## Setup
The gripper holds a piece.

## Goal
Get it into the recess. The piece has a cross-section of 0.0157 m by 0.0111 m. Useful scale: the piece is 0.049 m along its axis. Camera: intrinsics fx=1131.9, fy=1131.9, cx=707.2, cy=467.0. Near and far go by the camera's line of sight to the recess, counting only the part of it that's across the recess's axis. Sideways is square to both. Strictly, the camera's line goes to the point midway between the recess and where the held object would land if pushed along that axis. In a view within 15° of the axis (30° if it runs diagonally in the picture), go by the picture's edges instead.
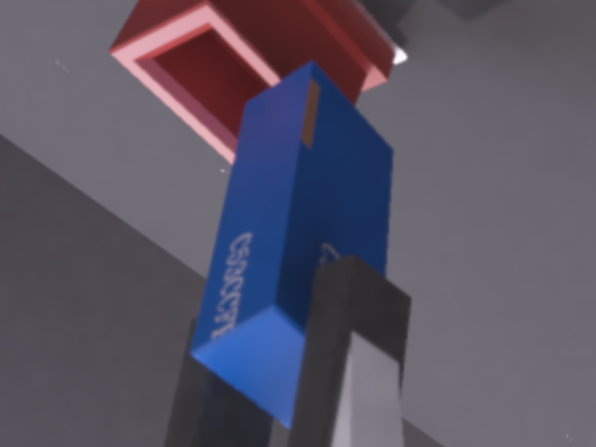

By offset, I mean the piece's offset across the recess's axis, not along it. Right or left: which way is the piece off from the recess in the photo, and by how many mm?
Right, 11.9 mm
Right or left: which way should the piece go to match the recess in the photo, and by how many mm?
Left, 11.9 mm
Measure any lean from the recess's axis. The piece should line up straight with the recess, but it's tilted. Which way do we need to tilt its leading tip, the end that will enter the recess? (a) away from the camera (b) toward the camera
b
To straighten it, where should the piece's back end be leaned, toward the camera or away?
It should be leaned away from the camera.
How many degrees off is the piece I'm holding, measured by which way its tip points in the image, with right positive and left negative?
-6.7°
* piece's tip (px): (322, 125)
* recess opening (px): (227, 97)
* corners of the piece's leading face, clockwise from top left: (246, 101), (313, 58), (393, 148), (330, 186)
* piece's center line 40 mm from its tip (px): (295, 321)
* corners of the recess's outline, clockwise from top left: (147, 64), (209, 33), (304, 128), (243, 154)
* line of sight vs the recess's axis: 48.5°
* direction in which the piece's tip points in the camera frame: [-0.15, -0.74, 0.65]
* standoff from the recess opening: 3.6 mm
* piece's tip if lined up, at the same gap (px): (218, 115)
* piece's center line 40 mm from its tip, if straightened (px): (222, 363)
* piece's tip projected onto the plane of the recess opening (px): (329, 107)
